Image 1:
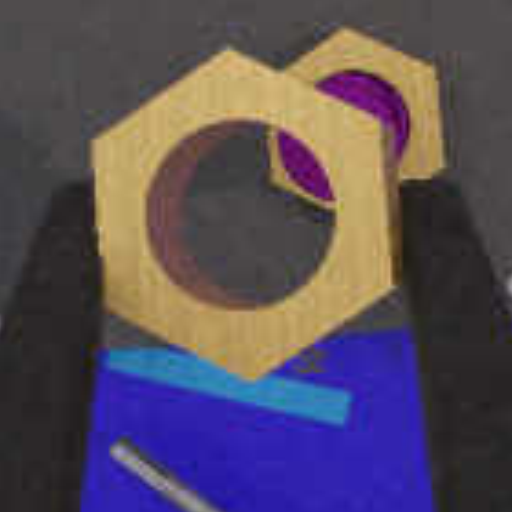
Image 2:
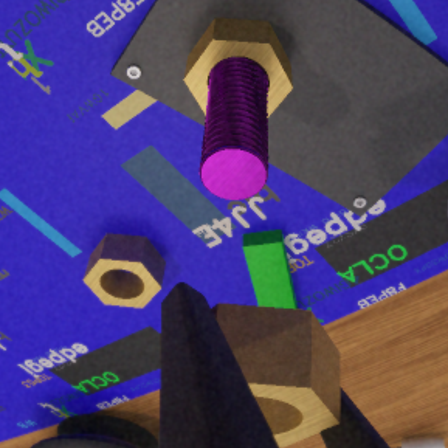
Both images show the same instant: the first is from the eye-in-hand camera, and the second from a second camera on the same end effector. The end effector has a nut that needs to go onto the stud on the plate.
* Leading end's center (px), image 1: [266, 215]
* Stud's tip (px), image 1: [339, 141]
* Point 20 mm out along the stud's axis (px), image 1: [329, 152]
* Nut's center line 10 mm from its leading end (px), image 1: [246, 215]
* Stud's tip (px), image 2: [233, 175]
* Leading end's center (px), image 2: [256, 344]
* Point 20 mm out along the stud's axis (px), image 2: [229, 238]
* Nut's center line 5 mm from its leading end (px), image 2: [254, 370]
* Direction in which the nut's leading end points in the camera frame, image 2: [0.18, -0.74, 0.65]
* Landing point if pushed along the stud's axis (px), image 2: [261, 174]
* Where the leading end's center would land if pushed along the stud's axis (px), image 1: [304, 176]
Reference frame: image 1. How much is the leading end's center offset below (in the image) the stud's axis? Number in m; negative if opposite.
0.0043
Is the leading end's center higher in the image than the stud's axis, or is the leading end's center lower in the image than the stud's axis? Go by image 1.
Lower
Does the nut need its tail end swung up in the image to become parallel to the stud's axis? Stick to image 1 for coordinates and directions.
No
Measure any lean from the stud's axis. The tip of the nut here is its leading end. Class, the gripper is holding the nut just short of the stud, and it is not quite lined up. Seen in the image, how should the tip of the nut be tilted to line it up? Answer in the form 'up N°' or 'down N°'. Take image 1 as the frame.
up 6°
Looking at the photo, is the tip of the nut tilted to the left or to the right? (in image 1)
To the right.
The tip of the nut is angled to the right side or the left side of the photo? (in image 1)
It is angled to the right side.
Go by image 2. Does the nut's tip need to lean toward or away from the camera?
It needs to lean away from the camera.
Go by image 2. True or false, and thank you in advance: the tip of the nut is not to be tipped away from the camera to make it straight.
False
